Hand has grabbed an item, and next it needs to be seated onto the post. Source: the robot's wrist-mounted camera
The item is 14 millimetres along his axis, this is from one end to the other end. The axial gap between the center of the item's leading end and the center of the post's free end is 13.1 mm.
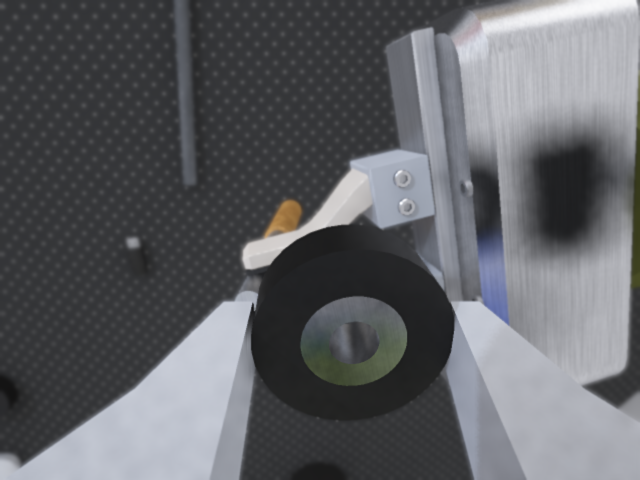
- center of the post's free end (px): (249, 304)
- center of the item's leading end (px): (345, 305)
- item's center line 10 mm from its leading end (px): (351, 331)
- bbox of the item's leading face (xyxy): [257, 223, 432, 375]
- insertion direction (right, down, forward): [0.04, -0.33, 0.94]
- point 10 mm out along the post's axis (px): (240, 324)
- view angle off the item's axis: 32°
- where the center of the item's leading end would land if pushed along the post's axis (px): (345, 280)
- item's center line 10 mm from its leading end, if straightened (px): (346, 329)
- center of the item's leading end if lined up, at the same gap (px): (237, 331)
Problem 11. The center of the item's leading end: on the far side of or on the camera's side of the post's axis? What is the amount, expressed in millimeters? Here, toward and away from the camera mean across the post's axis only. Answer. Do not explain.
camera's side, 13 mm
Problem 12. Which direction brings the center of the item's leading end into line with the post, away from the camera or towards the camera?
away
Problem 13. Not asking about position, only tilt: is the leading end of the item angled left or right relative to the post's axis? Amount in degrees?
left, 6°
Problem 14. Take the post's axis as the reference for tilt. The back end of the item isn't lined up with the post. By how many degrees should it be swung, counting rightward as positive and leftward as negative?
-6°
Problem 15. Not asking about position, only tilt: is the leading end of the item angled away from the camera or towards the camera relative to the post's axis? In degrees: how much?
towards, 1°
